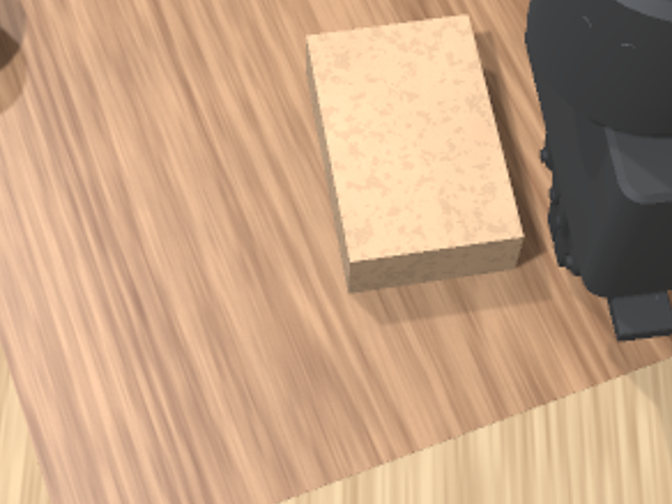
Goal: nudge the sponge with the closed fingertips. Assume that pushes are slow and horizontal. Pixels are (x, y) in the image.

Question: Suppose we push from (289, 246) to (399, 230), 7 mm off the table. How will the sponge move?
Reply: It slides, and turns counterclockwise by about 20° (seen from above).
